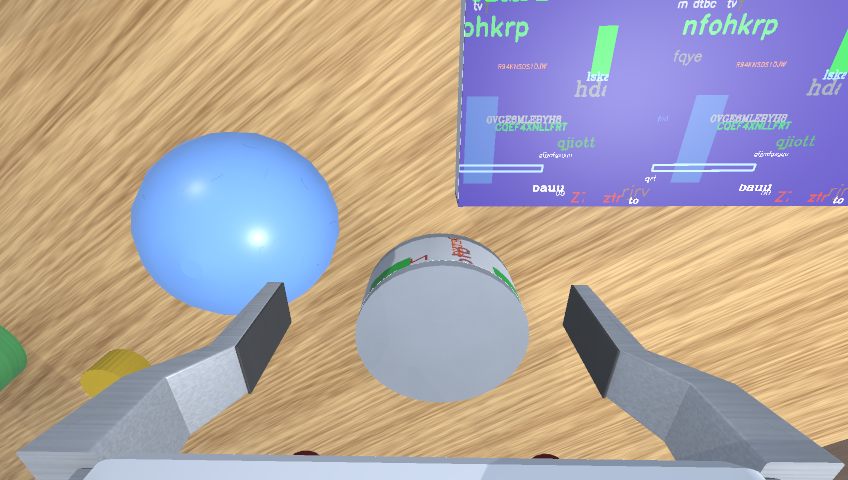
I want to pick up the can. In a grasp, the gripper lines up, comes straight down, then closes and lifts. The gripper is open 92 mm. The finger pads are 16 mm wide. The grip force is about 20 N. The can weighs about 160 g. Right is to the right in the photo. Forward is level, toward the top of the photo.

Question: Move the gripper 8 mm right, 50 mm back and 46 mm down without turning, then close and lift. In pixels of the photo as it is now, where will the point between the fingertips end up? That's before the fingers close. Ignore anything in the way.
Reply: (442, 331)

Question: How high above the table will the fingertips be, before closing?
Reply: 27 mm

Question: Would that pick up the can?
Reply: Yes

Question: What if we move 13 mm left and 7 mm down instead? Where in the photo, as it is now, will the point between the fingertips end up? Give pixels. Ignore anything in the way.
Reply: (390, 292)

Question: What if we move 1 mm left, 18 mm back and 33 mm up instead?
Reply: (421, 435)

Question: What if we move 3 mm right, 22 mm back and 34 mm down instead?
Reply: (432, 299)

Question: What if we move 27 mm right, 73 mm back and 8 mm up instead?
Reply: (495, 469)
